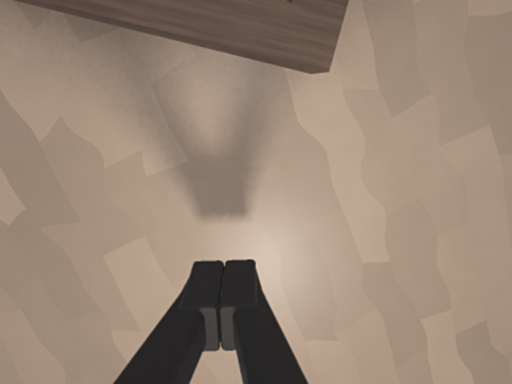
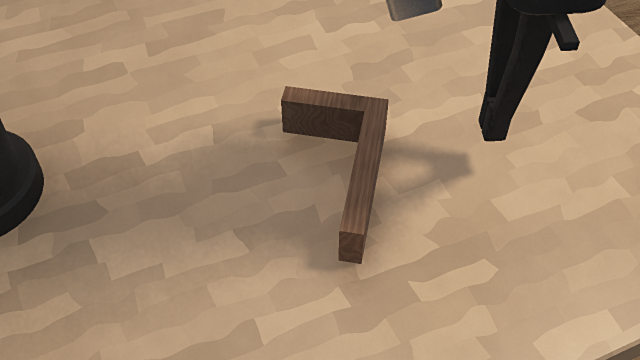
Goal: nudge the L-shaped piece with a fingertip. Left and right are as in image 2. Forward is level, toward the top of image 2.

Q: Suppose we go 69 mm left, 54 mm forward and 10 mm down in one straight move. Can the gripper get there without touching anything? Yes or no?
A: Yes
